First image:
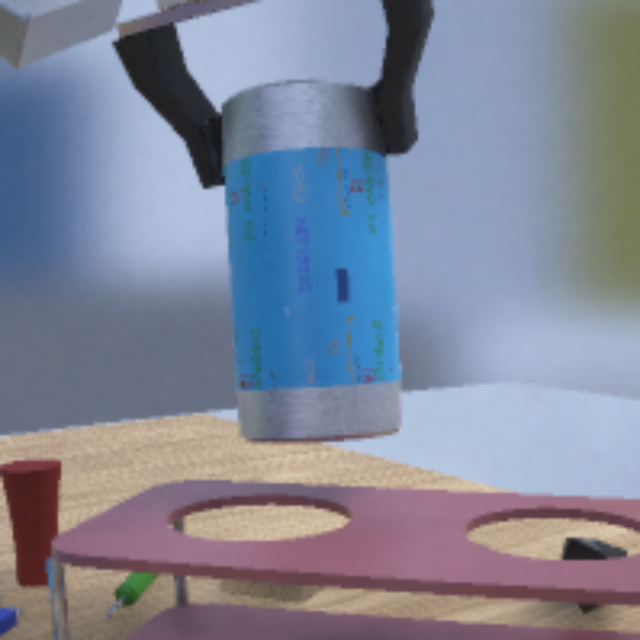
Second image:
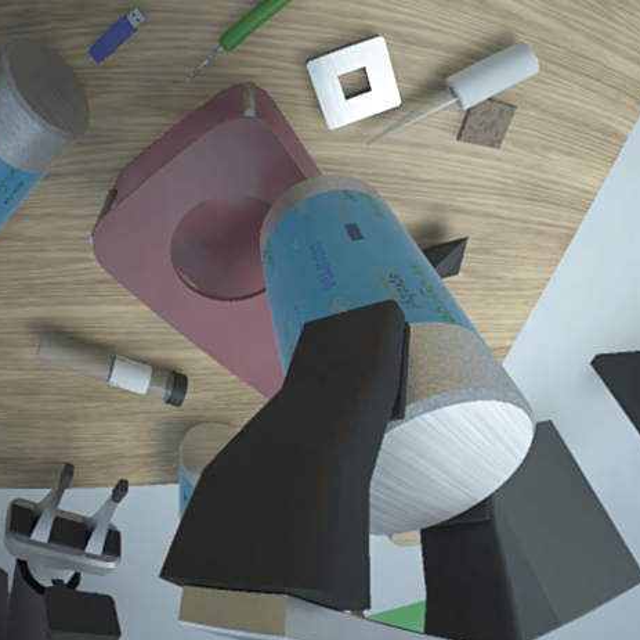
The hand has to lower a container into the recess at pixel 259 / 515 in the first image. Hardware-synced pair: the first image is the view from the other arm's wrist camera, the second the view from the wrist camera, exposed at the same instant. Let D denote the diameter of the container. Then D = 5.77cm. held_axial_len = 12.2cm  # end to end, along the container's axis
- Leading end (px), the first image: x=321, y=435
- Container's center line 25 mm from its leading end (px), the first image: x=317, y=365
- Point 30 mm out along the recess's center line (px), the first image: x=256, y=423
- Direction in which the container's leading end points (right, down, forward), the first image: [0.06, 0.99, 0.14]
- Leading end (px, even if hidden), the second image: x=326, y=236
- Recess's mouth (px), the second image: x=232, y=251
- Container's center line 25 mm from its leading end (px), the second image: x=339, y=267
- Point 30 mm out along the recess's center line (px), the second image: x=233, y=293
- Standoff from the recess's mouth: 19.0 mm
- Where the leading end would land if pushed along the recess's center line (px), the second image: x=320, y=213
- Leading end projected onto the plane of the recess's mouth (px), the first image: x=322, y=487

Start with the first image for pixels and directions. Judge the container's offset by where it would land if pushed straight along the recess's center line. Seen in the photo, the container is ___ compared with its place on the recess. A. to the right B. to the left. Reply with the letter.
A

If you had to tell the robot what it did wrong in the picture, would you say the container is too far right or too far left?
I'd say it's too far right.

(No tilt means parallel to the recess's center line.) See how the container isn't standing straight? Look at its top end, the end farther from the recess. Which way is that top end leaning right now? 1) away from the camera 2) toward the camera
1

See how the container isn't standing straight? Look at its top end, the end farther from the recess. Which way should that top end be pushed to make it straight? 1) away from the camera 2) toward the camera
2

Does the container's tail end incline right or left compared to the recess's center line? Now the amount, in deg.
2 degrees left

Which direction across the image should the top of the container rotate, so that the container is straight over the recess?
Right

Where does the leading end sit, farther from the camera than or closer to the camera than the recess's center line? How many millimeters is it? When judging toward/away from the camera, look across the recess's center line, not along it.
39.2 mm farther

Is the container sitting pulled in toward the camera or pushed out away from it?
Pushed out away from the camera, 39.2 mm.
